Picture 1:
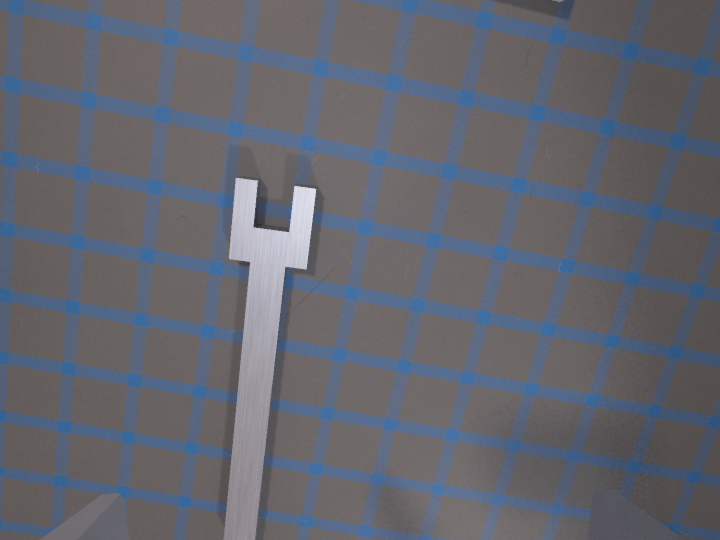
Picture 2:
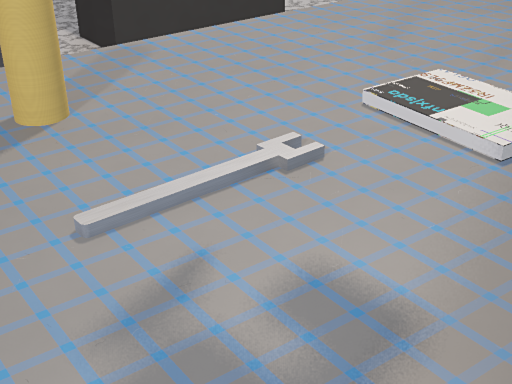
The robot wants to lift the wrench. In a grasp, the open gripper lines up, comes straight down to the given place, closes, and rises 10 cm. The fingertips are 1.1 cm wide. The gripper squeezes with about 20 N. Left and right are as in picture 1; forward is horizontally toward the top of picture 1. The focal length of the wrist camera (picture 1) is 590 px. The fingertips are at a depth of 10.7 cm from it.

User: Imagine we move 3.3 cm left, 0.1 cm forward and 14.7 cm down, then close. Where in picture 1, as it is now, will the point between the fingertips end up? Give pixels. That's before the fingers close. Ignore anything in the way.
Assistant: [278, 284]

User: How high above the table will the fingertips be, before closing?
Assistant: 1.4 cm

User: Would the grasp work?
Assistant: No
